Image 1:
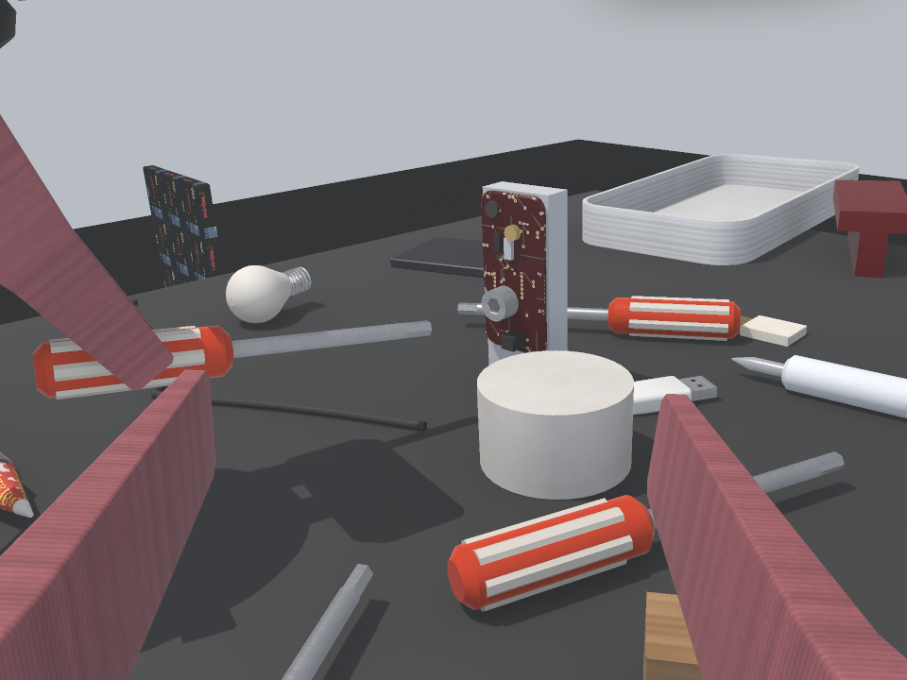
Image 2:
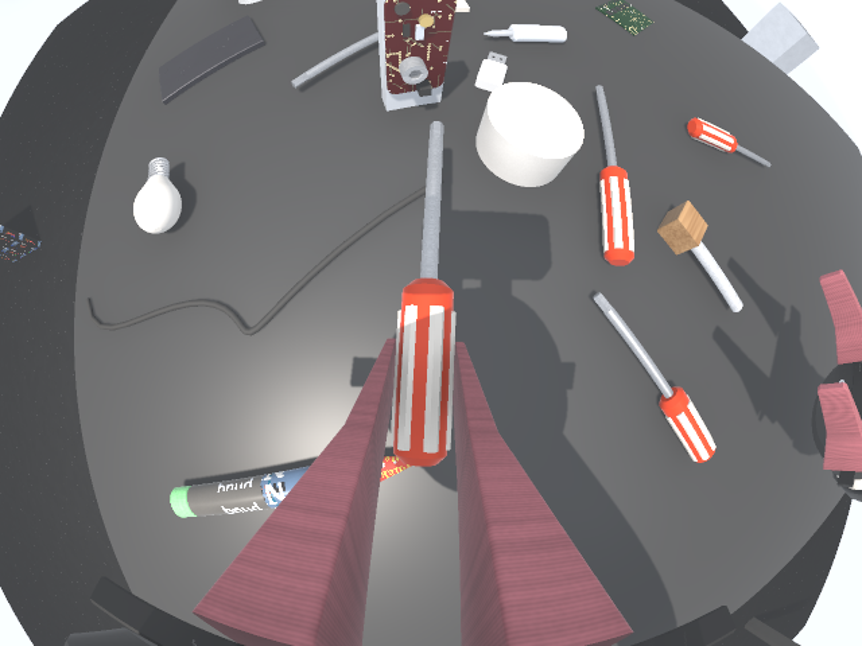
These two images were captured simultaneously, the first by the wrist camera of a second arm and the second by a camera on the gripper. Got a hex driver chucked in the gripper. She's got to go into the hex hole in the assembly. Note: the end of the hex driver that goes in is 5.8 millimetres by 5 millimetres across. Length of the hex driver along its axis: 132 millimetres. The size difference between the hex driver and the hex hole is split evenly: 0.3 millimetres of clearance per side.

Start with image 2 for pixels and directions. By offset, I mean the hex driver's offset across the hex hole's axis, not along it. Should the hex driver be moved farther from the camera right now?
Yes

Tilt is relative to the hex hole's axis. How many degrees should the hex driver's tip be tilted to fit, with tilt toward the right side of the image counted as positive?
-16.4°

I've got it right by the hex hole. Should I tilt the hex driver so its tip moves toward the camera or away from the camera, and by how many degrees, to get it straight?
Tip toward the camera, 12.3°
